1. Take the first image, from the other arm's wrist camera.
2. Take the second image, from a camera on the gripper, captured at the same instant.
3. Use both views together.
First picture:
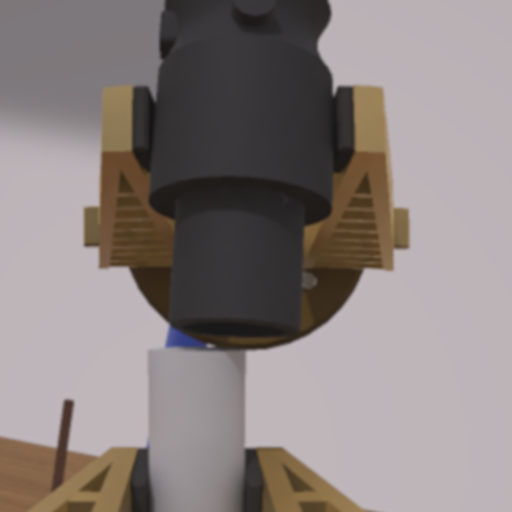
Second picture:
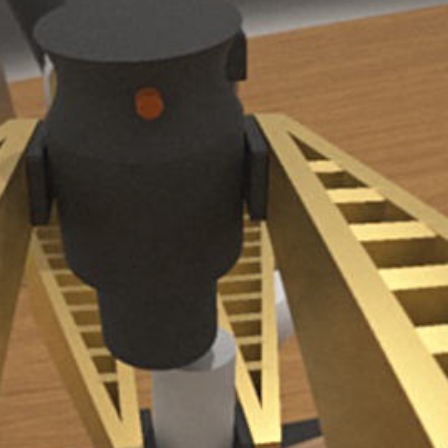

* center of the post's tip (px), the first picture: (196, 349)
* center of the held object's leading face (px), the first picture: (234, 330)
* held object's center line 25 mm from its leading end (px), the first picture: (242, 157)
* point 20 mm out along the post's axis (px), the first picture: (196, 204)
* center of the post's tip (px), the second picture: (193, 345)
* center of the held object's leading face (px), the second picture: (160, 331)
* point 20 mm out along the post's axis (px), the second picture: (193, 232)
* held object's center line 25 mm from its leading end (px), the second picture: (149, 196)
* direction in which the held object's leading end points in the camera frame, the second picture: [0.04, 0.89, 0.45]
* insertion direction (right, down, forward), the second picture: [0.01, 0.95, 0.32]
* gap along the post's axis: 2.6 mm
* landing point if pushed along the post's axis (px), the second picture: (160, 344)
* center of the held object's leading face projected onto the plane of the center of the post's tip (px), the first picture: (234, 349)
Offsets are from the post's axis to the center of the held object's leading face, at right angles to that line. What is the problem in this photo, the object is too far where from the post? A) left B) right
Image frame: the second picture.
A
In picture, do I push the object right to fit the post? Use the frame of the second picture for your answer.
Yes
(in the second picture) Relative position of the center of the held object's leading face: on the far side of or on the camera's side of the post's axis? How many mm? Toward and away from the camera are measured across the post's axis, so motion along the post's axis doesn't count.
0.3 mm to the far side
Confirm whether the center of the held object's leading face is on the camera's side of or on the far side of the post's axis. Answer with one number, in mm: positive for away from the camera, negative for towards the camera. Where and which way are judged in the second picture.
+0.3
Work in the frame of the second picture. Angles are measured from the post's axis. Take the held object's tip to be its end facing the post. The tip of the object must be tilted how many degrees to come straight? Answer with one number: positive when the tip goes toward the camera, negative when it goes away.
+8°
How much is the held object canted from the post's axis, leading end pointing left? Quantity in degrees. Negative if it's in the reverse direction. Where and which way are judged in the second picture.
-2
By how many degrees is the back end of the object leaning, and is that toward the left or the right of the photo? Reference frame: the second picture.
2°, toward the left.
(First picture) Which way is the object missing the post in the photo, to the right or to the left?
It's missing it to the right.
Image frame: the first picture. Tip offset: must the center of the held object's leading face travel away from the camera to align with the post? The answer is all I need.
yes
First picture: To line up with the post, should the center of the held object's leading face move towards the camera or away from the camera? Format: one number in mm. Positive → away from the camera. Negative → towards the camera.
+0.8
